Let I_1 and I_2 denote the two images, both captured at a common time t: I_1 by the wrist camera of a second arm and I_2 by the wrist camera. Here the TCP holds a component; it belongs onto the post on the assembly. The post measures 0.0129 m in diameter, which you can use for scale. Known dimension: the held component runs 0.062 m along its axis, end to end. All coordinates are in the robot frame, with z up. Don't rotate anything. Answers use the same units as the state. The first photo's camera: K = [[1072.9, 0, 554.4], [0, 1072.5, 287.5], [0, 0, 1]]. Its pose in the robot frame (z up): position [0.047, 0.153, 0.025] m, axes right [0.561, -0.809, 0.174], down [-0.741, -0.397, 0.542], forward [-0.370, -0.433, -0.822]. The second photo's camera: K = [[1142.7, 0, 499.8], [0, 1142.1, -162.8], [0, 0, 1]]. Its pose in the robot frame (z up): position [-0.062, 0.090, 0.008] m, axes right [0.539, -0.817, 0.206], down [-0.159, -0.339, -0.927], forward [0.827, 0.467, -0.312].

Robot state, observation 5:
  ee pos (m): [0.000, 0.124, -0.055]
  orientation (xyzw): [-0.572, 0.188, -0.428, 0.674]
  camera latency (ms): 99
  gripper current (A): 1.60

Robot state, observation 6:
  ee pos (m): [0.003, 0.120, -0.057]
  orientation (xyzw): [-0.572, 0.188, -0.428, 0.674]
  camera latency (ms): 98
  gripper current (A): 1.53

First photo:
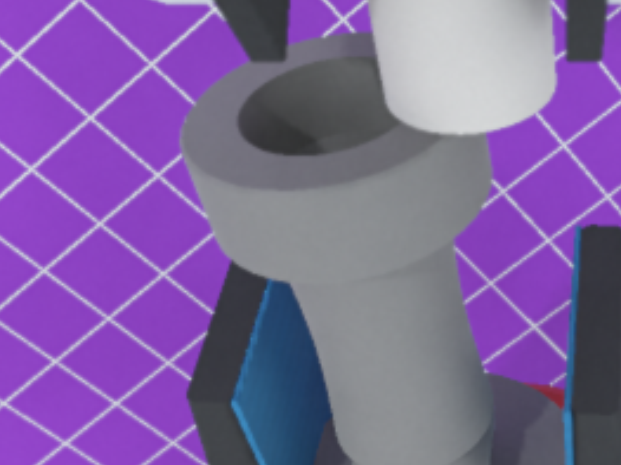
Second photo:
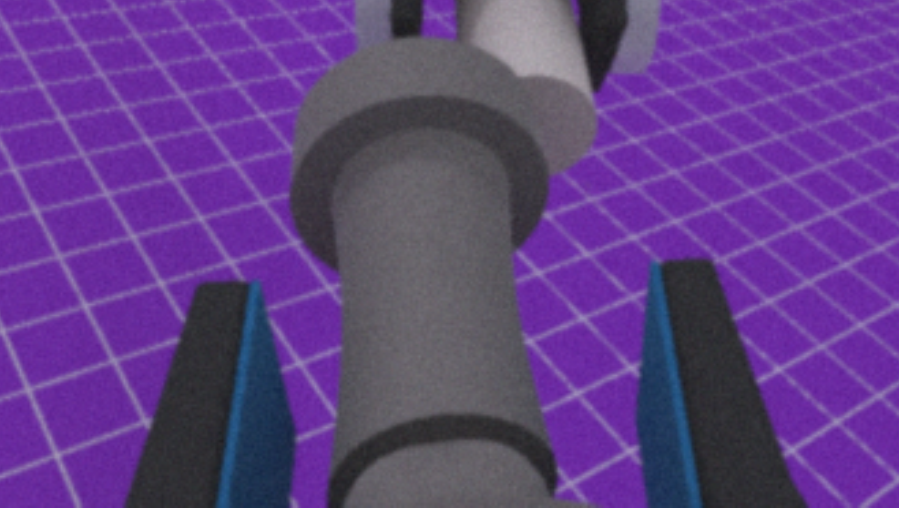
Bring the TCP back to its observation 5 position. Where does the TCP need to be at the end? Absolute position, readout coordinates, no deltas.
[0.000, 0.124, -0.055]
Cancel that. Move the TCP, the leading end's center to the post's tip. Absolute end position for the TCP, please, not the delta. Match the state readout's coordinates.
[0.010, 0.112, -0.055]
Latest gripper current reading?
1.53 A
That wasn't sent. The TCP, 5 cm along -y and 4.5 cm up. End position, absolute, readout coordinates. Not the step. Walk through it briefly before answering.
Now at [0.003, 0.120, -0.057]
Move by [0.000, -0.050, 0.045]
x: 0.003 + 0.000 = 0.003
y: 0.120 - 0.050 = 0.070
z: -0.057 + 0.045 = -0.012
Final answer: [0.003, 0.070, -0.012]
